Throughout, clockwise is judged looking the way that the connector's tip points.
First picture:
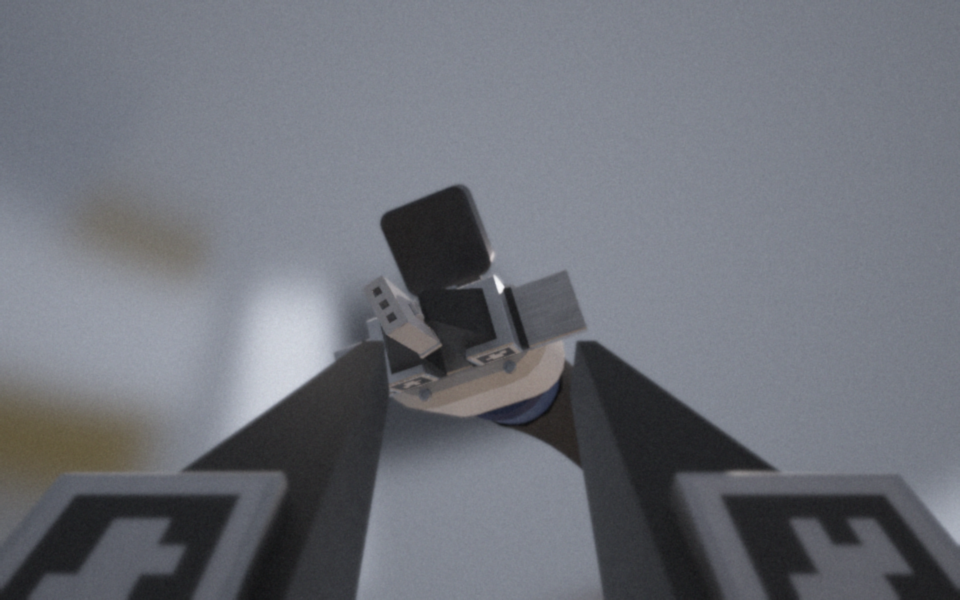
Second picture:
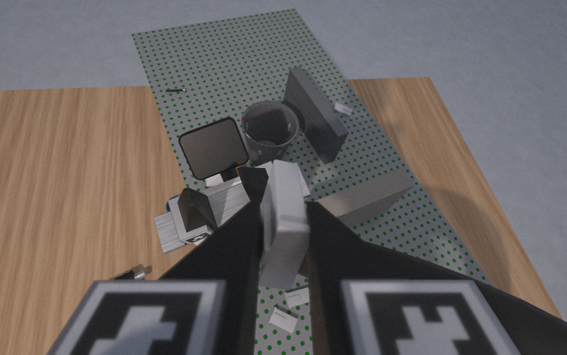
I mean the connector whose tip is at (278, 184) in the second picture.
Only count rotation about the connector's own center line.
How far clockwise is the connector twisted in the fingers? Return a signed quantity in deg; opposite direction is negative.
15.3

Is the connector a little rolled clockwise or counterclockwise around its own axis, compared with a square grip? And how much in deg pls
clockwise, 15.3 deg
